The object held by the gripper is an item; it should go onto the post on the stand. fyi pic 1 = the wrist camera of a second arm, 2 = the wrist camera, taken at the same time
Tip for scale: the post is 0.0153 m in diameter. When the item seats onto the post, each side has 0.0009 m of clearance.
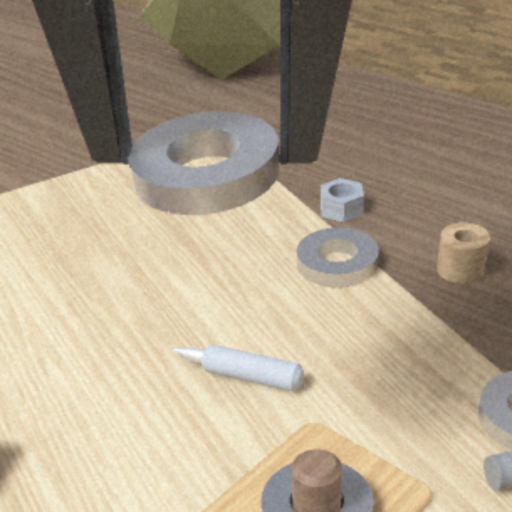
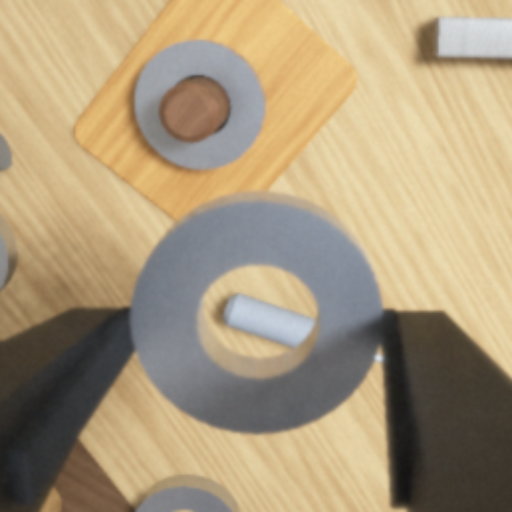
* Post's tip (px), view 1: [316, 463]
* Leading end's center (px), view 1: [207, 174]
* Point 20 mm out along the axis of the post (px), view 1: [316, 415]
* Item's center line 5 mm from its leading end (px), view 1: [204, 155]
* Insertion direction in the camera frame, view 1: [0.04, 0.67, 0.74]
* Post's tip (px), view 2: [187, 114]
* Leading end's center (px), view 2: [260, 305]
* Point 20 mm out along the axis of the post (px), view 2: [170, 125]
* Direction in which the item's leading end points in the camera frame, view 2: [-0.08, -0.27, 0.96]
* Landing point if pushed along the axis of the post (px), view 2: [291, 183]
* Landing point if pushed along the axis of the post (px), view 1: [233, 422]
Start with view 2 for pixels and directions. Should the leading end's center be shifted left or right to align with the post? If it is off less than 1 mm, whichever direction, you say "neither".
Left
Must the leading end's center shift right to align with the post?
No
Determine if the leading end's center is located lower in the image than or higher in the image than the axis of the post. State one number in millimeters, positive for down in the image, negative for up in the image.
18
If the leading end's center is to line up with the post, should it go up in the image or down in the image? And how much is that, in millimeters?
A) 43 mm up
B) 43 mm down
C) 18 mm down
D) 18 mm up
D
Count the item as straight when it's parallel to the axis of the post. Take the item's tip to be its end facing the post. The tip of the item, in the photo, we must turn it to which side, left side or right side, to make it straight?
right
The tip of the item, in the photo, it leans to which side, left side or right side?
left
